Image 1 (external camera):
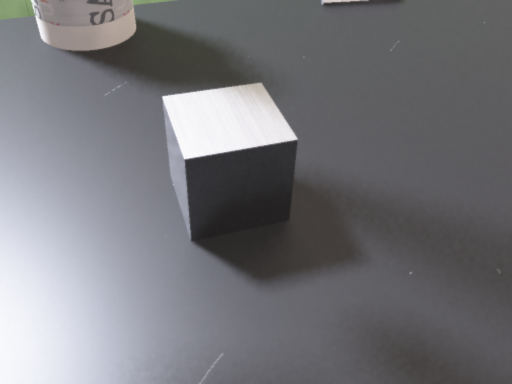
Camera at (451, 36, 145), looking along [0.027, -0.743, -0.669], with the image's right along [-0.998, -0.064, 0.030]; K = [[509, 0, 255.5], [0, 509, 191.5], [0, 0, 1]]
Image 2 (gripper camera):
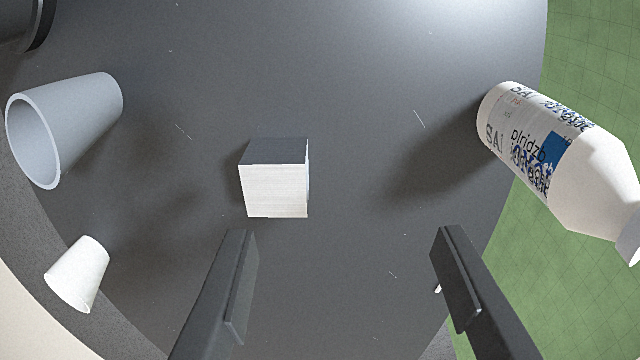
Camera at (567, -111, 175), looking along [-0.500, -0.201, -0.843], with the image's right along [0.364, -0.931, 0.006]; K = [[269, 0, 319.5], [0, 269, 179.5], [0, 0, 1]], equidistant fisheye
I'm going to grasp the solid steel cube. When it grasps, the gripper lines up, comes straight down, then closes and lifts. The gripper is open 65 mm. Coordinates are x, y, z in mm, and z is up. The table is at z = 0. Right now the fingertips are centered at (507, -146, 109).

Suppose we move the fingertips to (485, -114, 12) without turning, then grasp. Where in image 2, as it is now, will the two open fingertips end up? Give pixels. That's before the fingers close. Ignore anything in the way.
(233, 148) and (327, 146)

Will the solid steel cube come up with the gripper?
Yes

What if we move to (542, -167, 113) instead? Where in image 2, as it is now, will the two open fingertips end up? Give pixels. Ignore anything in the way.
(354, 195) and (529, 190)

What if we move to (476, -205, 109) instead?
(364, 313) and (477, 298)

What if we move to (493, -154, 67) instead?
(280, 206) and (404, 205)

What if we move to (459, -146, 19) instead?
(264, 197) and (353, 196)
